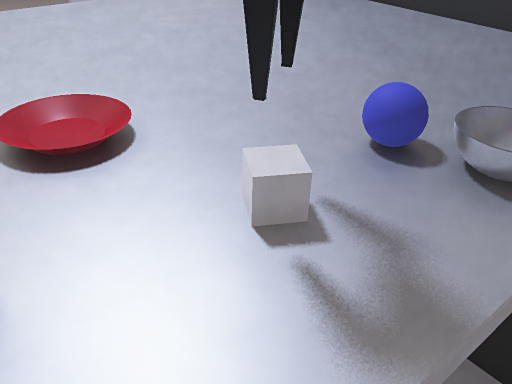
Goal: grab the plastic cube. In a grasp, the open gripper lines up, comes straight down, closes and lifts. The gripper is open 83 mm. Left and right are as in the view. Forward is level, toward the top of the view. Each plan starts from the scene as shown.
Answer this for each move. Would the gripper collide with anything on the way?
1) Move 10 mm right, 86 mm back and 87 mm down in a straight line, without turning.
Yes
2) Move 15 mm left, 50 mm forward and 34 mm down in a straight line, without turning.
No
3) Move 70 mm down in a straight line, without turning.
Yes
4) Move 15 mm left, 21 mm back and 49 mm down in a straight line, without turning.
No
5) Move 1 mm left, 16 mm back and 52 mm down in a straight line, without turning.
No
